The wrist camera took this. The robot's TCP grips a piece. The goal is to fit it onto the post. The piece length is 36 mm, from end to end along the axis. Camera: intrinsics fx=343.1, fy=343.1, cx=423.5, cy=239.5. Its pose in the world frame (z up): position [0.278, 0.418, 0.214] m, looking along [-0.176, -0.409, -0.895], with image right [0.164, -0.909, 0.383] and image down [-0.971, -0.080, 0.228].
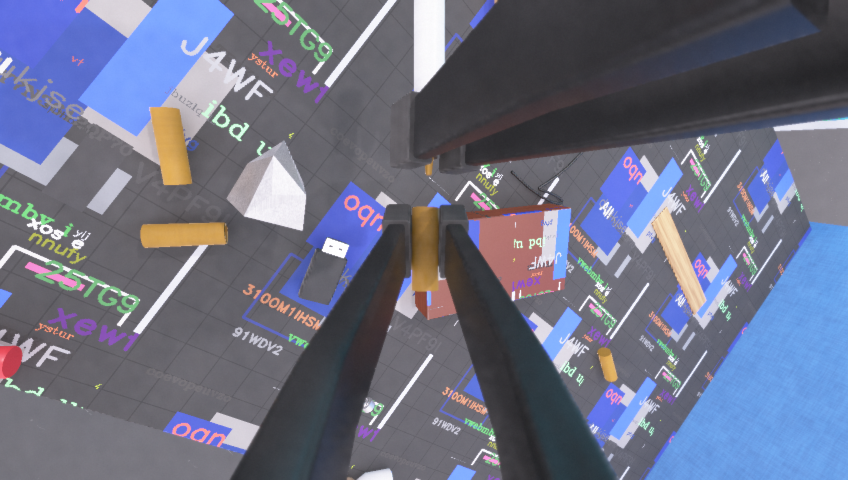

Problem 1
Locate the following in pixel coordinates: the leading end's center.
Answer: [425, 207]

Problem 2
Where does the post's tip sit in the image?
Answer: [428, 175]

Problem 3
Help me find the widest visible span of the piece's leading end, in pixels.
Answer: 27 px

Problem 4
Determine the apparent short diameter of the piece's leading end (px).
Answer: 3 px

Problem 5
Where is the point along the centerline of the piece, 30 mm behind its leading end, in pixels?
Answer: [425, 276]

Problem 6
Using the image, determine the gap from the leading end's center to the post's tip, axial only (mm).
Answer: 14.2 mm

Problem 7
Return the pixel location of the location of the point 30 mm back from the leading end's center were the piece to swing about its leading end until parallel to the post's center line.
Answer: [425, 276]

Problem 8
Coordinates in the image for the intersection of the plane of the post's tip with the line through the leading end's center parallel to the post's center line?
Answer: [425, 175]

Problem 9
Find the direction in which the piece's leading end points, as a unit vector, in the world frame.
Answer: [0.97, 0.08, -0.22]

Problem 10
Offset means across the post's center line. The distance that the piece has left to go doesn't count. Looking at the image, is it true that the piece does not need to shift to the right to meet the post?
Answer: No

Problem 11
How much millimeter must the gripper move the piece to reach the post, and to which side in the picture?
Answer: 1.5 mm to the right

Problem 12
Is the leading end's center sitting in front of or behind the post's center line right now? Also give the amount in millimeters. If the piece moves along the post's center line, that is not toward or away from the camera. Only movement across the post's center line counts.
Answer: Hard to tell from this view: somewhere between 5.0 mm in front and 5.0 mm behind. I'd look again from closer, or from another side.

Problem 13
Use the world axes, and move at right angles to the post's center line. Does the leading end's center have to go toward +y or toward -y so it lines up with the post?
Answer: -y

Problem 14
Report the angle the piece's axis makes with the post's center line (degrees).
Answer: 0°
